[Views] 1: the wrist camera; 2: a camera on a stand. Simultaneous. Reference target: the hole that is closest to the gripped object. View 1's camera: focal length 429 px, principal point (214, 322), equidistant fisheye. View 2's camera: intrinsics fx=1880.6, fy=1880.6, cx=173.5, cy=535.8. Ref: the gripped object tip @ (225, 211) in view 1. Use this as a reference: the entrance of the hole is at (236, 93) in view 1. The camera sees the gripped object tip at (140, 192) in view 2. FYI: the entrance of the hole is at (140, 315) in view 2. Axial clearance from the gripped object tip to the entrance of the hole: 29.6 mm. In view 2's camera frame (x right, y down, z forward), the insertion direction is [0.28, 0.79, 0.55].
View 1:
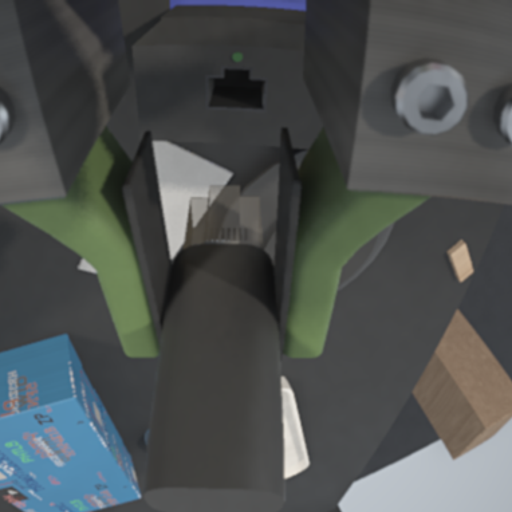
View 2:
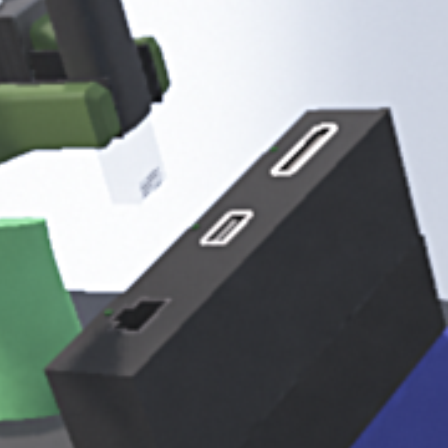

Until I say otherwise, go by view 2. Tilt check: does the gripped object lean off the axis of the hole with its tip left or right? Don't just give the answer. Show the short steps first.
Tip at (140, 192)
30 mm back along its center line: (98, 51)
If it were straight, that would be at (94, 53)
The difference has a component of 5.2 px right
At about 5.23 px/mm, that's 5.2 / 5.23 = 1.0 mm
Its back end leans asin(1.0 / 30) = 2° that way, so its tip points left
=> left
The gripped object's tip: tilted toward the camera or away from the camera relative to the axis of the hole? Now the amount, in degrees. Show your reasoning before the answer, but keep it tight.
If it were straight, the gripped object would be seen about 67° from end-on
It's seen about 68° from end-on
Its back end leans 68 - 67 = 1° away from the camera, so its tip points toward the camera
=> toward, 1 deg
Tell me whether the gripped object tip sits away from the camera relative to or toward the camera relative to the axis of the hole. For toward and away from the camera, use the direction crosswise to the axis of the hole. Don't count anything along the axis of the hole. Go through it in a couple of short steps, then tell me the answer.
View 2: tip at (140, 192), hole at (140, 315)
View 1: tip at (225, 211), hole at (236, 93)
Let g be the gap along the axis, d the offset away from view 2's camera, and s the offset to the right in view 2
s ≈ 8.1 mm
In view 2 it looks 23.0 mm out along the axis: 0.89 g + 0.45 d - 0.01 s = 23.0
In view 1 it looks 20.4 mm out along the axis: 0.33 g - 0.68 d + 0.65 s = 20.4
Solving: g = 29.9 mm, d = -7.8 mm
=> toward
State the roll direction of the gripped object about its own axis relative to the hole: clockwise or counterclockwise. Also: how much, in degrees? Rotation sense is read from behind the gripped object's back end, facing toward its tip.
counterclockwise, 3 deg
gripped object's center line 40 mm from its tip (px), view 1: (217, 427)
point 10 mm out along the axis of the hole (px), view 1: (234, 109)
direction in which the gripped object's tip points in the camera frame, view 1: [0.04, -0.77, 0.64]
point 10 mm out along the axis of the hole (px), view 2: (126, 274)
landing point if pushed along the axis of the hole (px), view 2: (182, 318)
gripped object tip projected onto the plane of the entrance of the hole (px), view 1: (233, 138)
